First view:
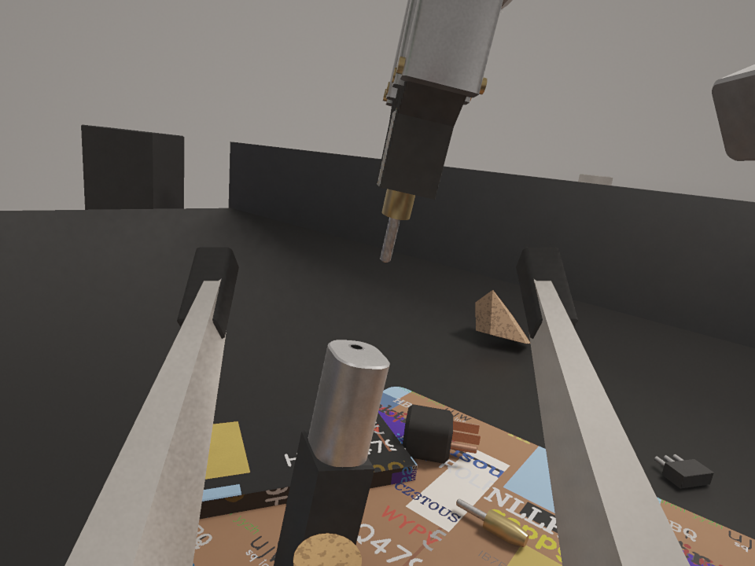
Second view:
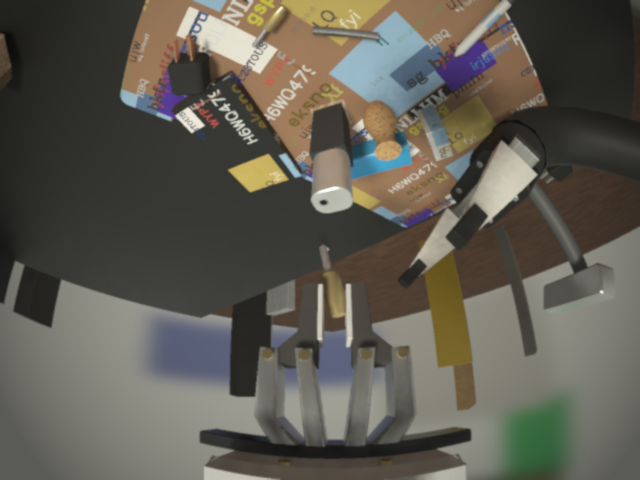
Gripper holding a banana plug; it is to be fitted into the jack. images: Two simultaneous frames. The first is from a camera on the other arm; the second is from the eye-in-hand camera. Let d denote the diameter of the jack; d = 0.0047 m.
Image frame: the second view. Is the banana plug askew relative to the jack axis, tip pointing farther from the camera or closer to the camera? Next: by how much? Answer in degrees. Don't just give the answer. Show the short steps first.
If it were straight, the banana plug would be seen about 57° from end-on
It's seen about 58° from end-on
Its back end leans 58 - 57 = 1° farther from the camera, so its tip points closer to the camera
So: closer, 1°
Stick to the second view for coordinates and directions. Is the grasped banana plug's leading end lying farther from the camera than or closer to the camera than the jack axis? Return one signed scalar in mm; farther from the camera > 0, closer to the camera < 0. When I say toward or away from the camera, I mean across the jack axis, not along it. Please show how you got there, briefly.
The second view: tip at [322, 246], jack at [323, 202]
The first view: tip at [384, 261], jack at [356, 347]
Let g be the gap along the axis, d the offset away from the second view's camera, and s the offset to the right in the second view
s ≈ -0.2 mm
In the second view it looks 23.7 mm out along the axis: 0.74 g + 0.68 d = 23.7
In the first view it looks 3.2 mm across the axis (right is positive): -1.0 d + 0.04 s = 3.2
Solving: g = 35.0 mm, d = -3.2 mm
So: -3.2
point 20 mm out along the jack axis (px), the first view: [367, 297]
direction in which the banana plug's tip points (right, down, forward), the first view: [-0.21, 0.89, 0.40]
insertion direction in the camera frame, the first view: [-0.22, 0.95, 0.20]
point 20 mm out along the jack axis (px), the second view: [323, 227]
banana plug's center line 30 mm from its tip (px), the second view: [334, 297]
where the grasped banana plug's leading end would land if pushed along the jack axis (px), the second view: [323, 198]
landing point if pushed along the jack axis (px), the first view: [364, 348]
